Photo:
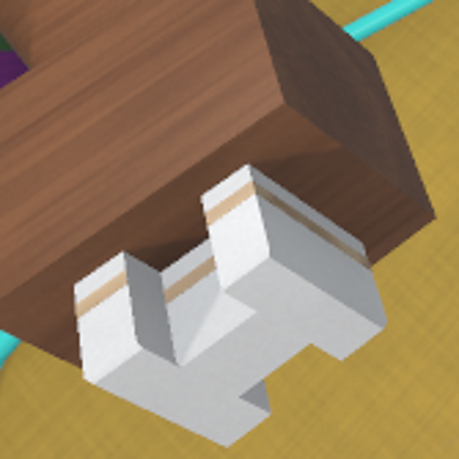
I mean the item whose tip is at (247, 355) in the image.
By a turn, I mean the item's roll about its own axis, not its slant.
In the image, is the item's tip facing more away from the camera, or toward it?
toward
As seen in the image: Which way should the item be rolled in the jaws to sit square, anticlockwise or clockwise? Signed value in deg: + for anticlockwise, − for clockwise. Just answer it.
-3
